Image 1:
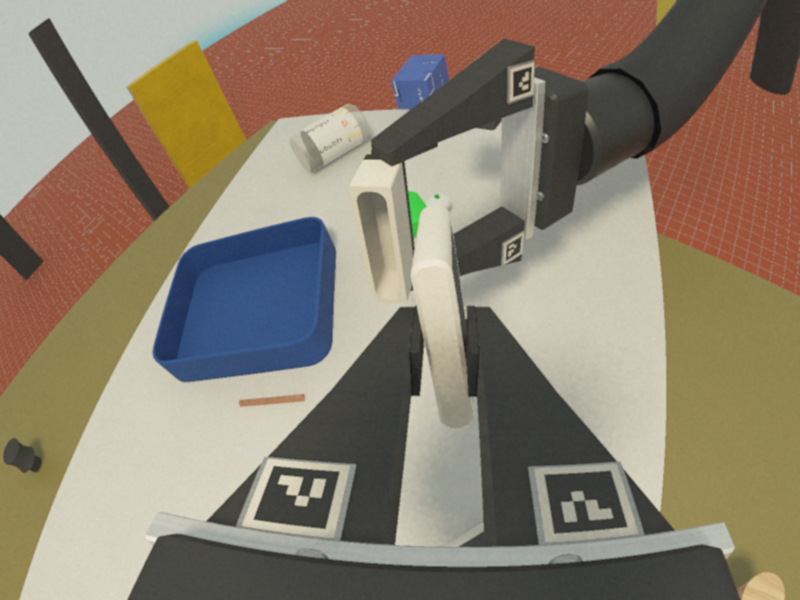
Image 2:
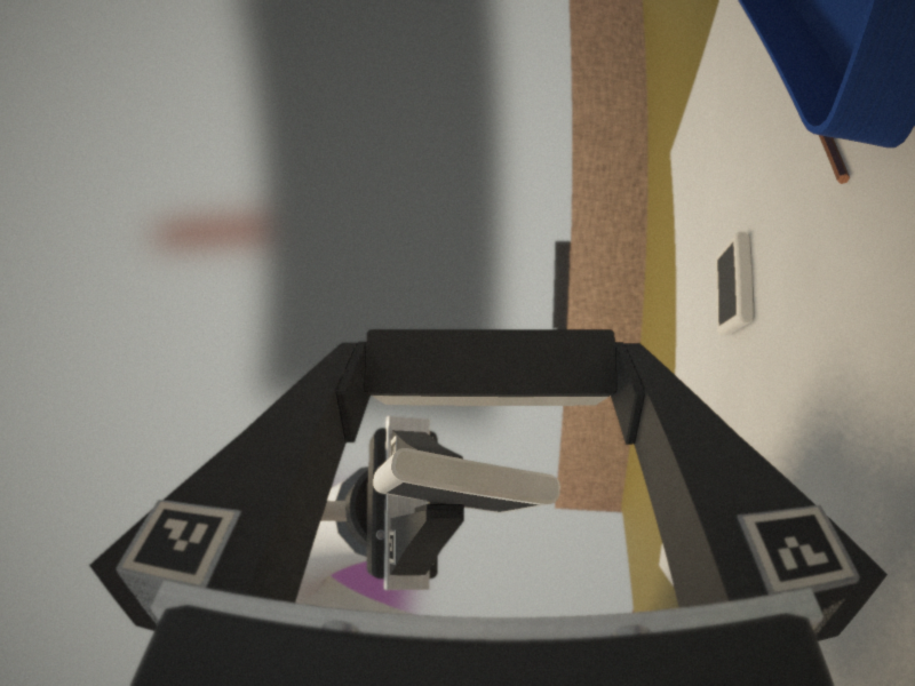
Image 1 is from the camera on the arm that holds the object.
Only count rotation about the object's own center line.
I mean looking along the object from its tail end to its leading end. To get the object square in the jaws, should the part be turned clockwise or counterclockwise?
clockwise
